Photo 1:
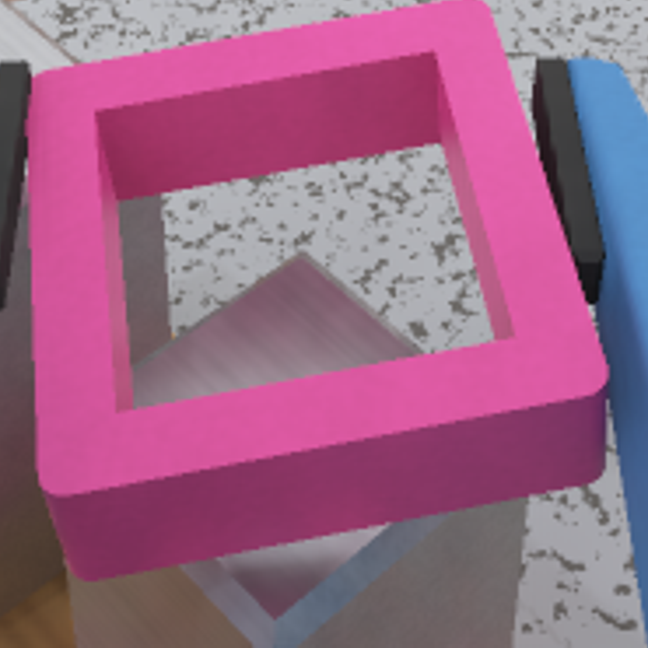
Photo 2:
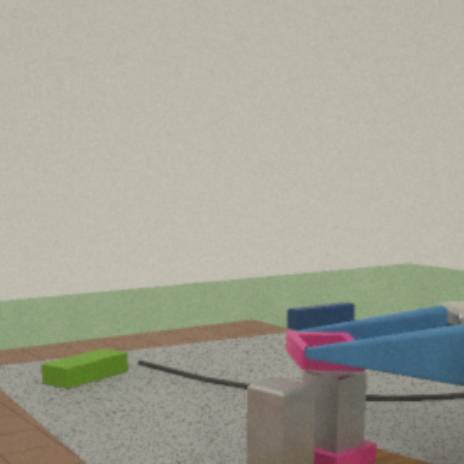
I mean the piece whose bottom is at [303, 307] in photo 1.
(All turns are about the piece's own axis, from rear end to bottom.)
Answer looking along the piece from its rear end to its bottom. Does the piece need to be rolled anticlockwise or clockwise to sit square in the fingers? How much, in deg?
7 deg clockwise

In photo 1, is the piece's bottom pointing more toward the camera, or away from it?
away
